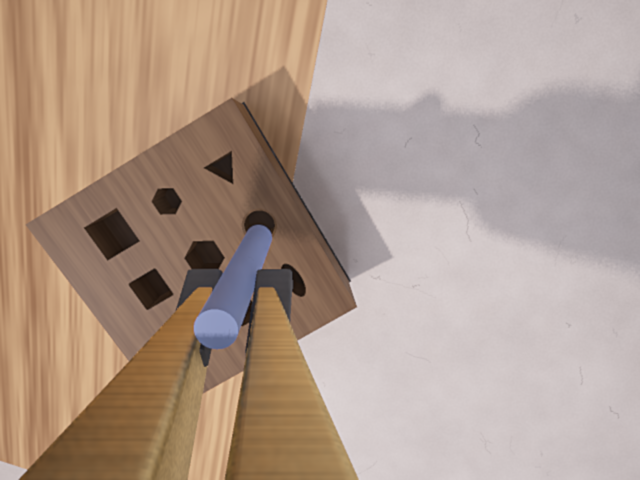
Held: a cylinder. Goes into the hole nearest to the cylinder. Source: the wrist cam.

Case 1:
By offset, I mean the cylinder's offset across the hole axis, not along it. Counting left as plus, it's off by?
-1.1 mm

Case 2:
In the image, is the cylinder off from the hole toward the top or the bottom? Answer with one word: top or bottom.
bottom

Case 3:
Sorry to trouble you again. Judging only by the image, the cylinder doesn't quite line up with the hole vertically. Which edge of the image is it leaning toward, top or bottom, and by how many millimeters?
Bottom, 1.7 mm

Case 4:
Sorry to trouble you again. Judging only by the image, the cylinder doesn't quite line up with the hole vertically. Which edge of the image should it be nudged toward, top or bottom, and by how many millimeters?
Top, 1.7 mm

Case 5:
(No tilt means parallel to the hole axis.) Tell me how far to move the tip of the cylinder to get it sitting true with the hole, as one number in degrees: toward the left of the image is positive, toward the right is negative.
2°

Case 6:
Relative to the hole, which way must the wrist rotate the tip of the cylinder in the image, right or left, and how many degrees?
Left, 2 degrees

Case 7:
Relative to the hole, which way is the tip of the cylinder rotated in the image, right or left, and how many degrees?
Right, 2 degrees

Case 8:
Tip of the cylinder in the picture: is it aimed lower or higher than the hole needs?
higher
